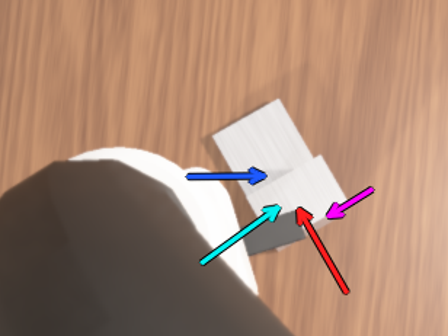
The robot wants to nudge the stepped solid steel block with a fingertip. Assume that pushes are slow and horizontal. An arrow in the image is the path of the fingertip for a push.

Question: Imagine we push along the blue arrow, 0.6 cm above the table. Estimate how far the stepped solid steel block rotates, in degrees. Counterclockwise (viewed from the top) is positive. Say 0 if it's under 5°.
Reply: -23
